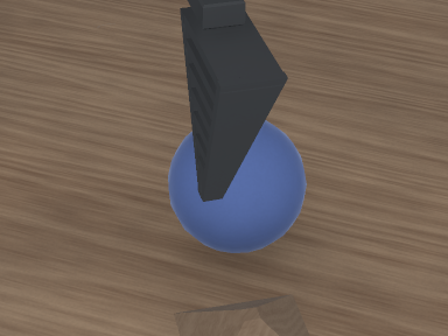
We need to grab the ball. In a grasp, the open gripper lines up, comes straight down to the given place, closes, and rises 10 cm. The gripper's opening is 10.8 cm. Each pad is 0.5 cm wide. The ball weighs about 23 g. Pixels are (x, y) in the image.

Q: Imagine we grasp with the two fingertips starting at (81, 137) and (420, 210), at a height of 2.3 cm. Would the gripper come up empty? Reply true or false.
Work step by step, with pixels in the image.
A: Way in: clear.
The fingers overlap it by 1.9 cm from their tips.
Width at the pads: 4.0 cm
Once gripped, the pads press on it about 10° from head-on.
Weight: about 23 g
Center of mass: (237, 183), 0.3 cm horizontally from the middle of where it's gripped
The pads can hold that.
Answer: false
